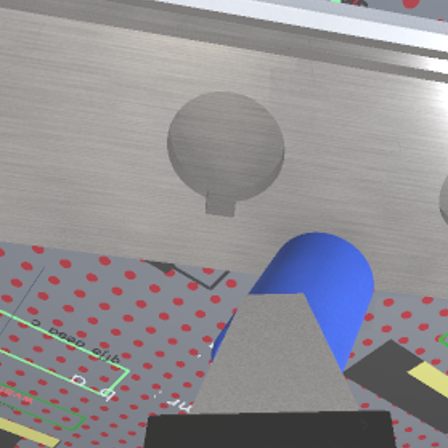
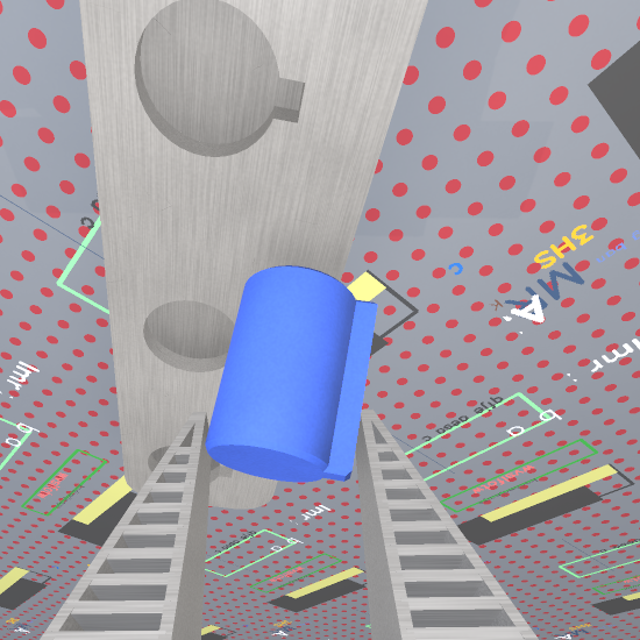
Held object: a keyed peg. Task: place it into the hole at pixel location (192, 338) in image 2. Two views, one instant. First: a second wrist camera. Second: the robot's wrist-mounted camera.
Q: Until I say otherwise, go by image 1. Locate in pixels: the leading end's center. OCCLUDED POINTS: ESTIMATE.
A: (322, 278)

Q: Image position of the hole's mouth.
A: (226, 150)

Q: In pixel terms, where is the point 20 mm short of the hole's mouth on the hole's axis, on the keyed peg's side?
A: (219, 195)

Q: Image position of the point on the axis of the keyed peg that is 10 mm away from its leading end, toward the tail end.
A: (313, 297)

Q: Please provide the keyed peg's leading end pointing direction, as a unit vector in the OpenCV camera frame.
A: [0.34, -0.58, 0.74]

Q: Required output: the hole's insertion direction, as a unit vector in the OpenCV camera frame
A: [0.02, -0.74, 0.67]

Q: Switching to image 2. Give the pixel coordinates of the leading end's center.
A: (300, 297)

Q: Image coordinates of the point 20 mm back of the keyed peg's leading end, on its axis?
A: (286, 368)

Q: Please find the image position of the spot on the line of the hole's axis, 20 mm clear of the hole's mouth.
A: (182, 387)

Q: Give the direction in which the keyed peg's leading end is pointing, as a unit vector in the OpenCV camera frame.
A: [0.19, -0.92, 0.33]

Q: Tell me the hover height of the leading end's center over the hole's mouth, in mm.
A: 11 mm

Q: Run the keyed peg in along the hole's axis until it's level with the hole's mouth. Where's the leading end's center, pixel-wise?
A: (301, 271)

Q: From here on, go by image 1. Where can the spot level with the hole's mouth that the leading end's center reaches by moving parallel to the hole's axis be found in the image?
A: (321, 253)

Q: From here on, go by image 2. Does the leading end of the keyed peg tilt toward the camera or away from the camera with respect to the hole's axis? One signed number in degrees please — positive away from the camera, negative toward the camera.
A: -20

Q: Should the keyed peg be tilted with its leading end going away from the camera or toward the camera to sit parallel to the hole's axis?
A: away

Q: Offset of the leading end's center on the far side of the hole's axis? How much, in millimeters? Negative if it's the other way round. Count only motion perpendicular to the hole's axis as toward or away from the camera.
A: -30

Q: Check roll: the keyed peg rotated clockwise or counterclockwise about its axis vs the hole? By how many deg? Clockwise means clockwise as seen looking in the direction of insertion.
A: counterclockwise, 10°

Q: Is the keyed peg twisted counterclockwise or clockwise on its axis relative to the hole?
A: counterclockwise

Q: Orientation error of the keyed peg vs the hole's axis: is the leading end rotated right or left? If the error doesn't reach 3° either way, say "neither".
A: right

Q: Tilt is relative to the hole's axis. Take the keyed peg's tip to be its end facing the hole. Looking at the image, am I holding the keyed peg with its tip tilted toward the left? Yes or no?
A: No
